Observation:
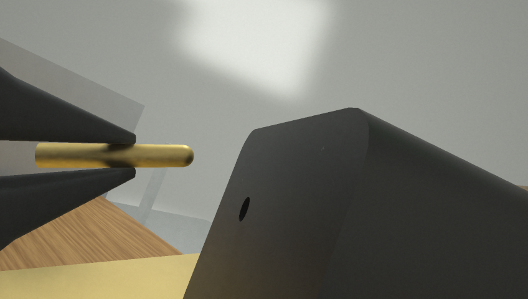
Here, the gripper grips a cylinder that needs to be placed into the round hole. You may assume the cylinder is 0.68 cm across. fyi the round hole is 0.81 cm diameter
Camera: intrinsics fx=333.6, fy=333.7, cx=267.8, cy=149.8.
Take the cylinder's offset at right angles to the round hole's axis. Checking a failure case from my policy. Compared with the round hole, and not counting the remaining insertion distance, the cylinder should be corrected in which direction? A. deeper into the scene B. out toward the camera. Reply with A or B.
B
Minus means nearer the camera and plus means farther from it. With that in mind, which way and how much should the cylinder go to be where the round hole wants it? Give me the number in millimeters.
-2.2 mm
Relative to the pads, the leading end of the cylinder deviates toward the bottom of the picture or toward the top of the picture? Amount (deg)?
0 deg
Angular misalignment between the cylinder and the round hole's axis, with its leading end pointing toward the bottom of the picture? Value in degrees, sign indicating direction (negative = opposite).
-21
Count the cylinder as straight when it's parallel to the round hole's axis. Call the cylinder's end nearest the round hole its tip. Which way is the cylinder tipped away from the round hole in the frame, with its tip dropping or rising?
rising
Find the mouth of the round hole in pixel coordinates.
[244, 209]
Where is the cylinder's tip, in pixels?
[193, 156]
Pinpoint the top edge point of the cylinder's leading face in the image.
[193, 150]
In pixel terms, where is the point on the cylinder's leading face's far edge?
[193, 156]
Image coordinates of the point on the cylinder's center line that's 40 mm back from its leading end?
[44, 155]
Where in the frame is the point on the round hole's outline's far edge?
[241, 207]
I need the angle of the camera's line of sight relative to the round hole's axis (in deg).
75 deg
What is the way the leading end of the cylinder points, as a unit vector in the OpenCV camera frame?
[0.96, 0.01, 0.26]
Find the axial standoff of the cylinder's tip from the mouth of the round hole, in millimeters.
20.1 mm
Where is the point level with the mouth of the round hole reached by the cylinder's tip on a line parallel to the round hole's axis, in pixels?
[253, 179]
